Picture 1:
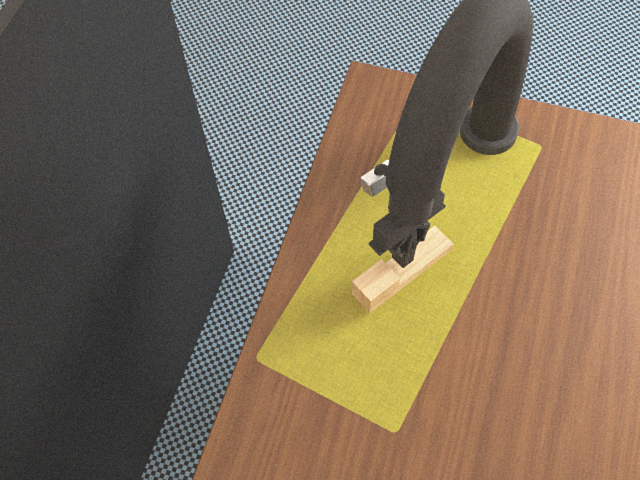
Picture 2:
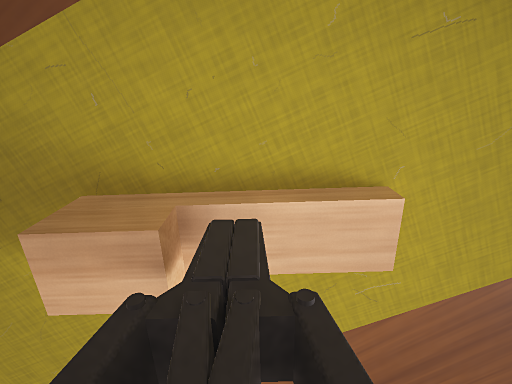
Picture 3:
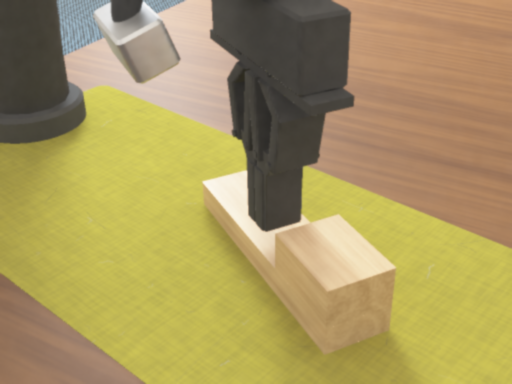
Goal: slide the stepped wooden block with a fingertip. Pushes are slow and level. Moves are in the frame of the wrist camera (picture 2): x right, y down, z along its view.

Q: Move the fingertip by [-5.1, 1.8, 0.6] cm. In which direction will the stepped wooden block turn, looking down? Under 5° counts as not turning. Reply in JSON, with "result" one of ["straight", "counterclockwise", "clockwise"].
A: {"result": "straight"}

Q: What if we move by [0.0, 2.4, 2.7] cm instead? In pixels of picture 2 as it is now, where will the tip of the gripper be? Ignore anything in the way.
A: [239, 280]

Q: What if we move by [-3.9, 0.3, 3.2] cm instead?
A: [170, 239]

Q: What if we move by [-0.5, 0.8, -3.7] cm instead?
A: [210, 297]

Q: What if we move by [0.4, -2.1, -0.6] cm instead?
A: [245, 197]

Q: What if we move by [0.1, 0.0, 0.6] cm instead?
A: [240, 242]
